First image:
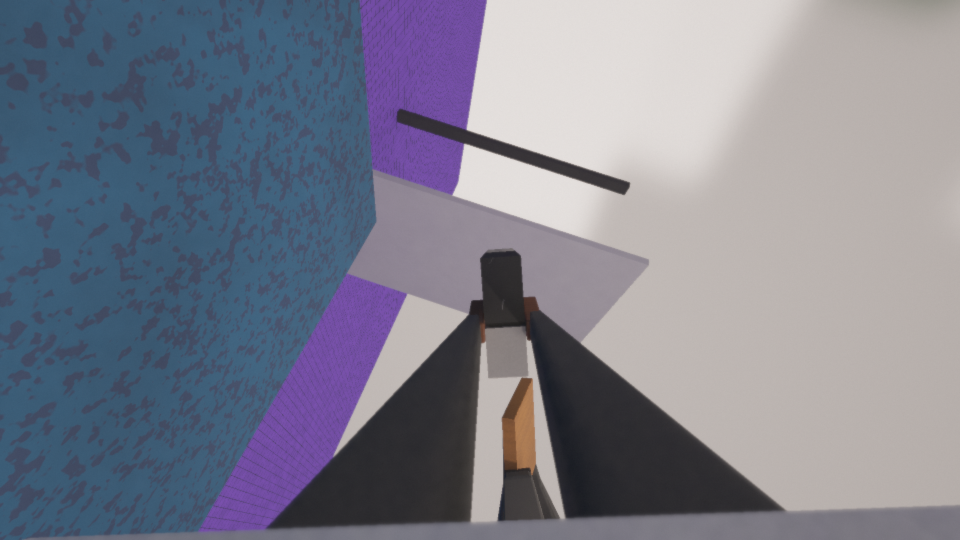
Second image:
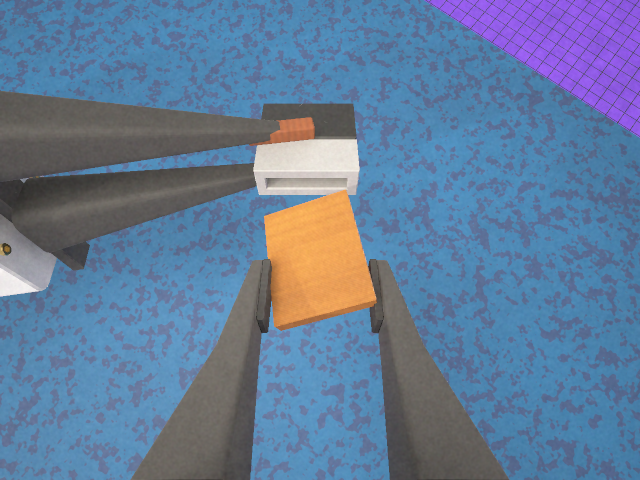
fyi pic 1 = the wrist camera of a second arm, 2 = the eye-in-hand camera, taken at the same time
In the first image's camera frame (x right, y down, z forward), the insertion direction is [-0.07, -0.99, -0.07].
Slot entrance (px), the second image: (307, 183)
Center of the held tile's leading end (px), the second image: (306, 206)
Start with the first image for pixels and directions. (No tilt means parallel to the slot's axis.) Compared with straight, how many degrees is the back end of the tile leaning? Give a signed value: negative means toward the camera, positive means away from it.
+9°
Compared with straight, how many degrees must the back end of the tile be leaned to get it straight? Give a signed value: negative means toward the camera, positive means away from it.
-9°
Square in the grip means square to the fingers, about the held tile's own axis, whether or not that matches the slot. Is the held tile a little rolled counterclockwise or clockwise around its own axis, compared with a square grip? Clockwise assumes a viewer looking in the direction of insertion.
Counterclockwise
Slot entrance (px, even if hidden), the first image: (507, 361)
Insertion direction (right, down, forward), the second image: [0.00, -0.83, 0.55]
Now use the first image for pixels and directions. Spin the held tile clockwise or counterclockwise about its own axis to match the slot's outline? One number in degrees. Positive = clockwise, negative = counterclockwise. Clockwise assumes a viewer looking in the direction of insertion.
17
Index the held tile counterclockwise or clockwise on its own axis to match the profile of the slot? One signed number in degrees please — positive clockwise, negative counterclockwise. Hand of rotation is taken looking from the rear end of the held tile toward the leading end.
17
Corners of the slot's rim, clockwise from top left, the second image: (265, 178), (347, 178), (346, 188), (267, 188)
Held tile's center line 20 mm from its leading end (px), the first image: (520, 441)
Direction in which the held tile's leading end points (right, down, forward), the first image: [-0.07, -0.97, -0.23]
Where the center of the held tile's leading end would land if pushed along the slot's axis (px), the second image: (307, 177)
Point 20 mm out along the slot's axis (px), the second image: (305, 225)
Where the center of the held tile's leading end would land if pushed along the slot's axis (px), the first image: (516, 360)
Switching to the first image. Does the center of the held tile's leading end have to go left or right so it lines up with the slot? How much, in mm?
Left, 3 mm
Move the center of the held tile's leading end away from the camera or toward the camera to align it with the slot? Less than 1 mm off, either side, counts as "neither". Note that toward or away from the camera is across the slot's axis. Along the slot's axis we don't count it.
neither
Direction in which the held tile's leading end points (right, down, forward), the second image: [-0.16, -0.83, 0.54]
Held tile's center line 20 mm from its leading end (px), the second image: (314, 254)
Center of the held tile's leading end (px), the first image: (518, 396)
